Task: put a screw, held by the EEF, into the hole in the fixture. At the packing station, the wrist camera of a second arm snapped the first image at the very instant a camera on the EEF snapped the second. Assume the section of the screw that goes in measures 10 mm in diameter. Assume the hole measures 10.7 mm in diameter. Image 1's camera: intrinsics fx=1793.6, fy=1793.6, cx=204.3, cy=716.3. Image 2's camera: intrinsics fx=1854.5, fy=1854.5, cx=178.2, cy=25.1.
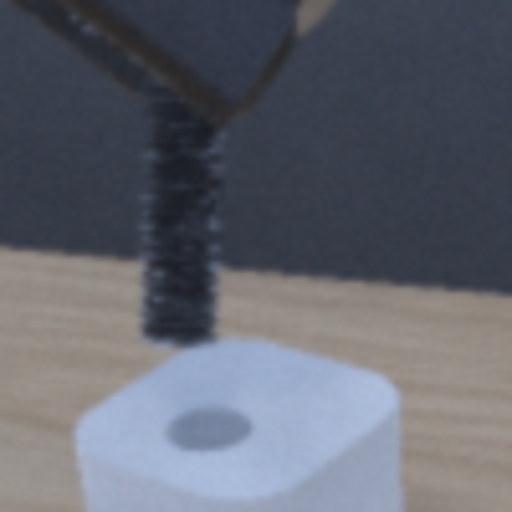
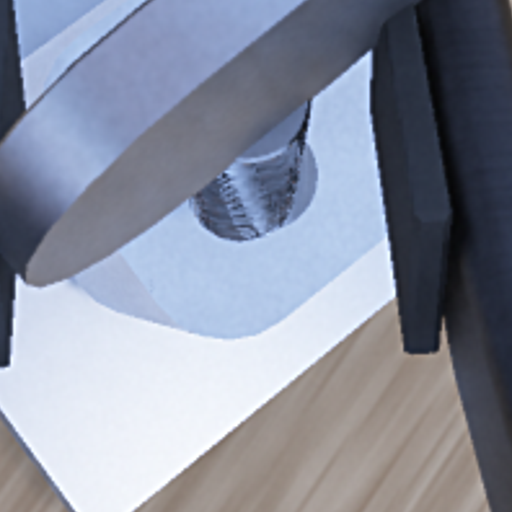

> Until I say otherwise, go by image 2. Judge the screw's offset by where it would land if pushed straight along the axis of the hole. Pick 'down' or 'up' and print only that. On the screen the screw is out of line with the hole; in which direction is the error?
down
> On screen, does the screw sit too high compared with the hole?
No
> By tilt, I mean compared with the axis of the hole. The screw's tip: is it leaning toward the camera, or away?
away
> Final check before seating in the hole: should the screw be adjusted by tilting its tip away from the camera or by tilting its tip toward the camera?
It should be adjusted by tilting its tip 14° toward the camera.
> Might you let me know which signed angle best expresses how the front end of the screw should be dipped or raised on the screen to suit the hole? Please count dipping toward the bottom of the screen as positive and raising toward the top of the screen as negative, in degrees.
-12°
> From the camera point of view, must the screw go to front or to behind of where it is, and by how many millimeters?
To behind, 5 mm
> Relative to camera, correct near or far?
Far
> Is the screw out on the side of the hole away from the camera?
No
